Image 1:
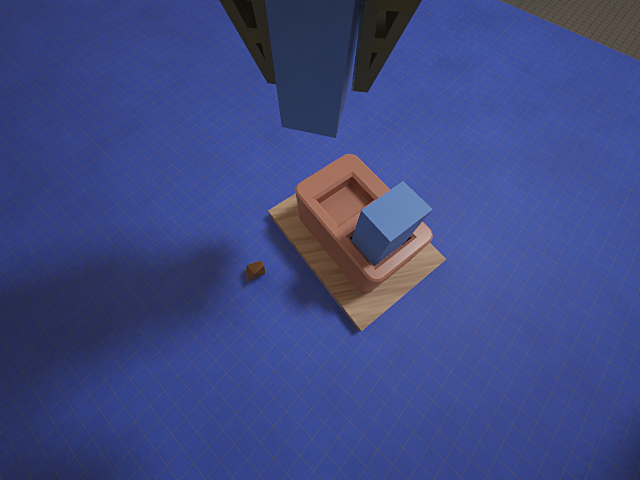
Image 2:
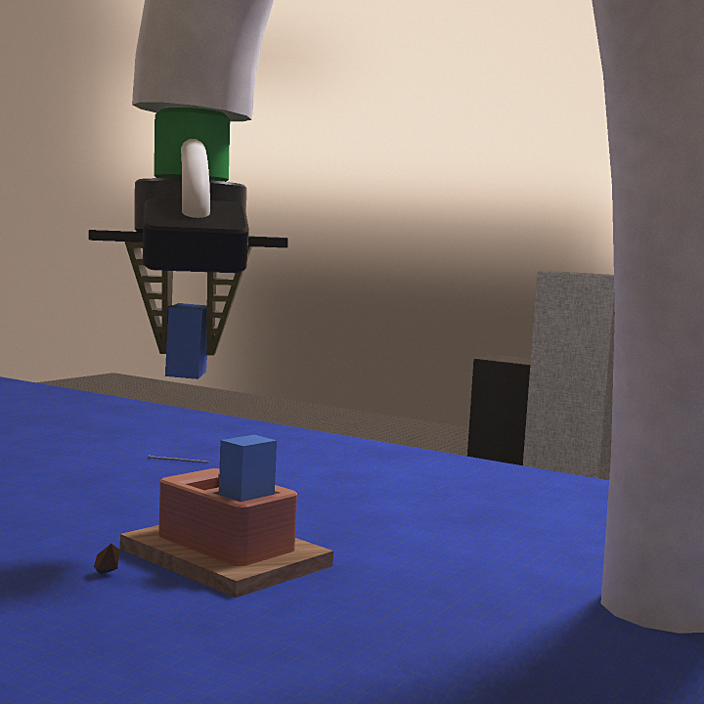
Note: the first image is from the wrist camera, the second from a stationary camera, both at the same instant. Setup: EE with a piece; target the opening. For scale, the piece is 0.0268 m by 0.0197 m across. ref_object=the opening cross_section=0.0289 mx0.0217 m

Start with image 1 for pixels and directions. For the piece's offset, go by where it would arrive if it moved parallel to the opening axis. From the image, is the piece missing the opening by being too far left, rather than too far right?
Yes
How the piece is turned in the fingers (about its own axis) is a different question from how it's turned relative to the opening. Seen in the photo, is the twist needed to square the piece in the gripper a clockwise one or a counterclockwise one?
It's a counterclockwise twist.
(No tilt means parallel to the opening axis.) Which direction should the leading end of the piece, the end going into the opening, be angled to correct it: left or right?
right
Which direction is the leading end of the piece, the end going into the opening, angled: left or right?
left
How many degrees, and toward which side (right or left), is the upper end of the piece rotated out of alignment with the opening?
1.8° to the right
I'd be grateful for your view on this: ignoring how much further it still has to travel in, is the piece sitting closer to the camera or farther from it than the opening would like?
closer
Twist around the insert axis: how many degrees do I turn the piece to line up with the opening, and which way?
40.1°, clockwise
